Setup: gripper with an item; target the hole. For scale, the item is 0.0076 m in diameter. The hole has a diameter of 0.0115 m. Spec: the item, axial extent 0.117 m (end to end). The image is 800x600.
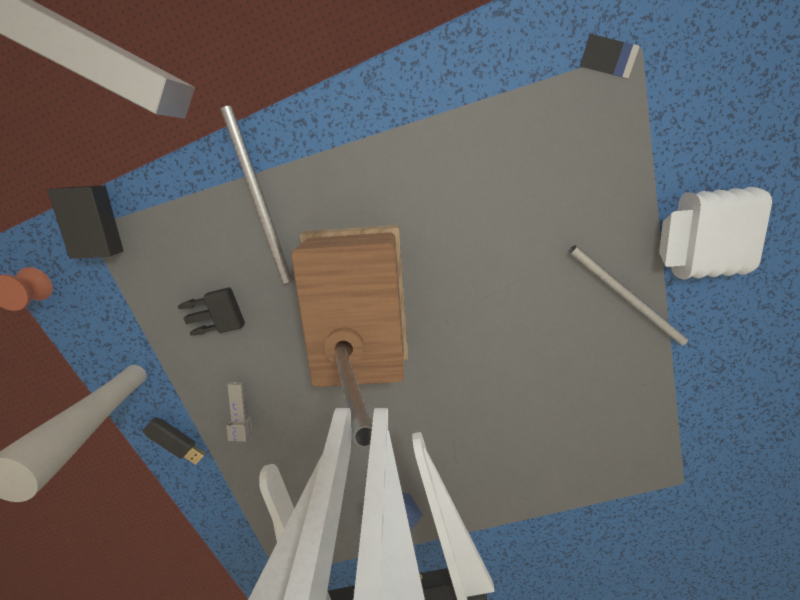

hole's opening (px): (343,348)
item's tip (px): (340,352)
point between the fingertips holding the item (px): (363,419)
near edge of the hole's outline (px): (346,340)
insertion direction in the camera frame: [0.00, -0.33, 0.94]
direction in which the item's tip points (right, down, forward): [-0.22, -0.13, 0.97]
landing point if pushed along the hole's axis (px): (341,349)
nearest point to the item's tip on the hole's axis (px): (342,351)
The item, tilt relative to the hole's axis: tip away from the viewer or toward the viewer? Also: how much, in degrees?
away, 15°
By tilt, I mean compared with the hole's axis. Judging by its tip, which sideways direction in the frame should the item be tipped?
Right
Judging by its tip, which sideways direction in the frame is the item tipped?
Left
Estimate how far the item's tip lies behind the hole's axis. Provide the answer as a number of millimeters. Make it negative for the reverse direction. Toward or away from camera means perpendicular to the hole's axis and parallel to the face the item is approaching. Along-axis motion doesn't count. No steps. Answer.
1.1
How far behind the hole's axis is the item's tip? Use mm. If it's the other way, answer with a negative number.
1.1
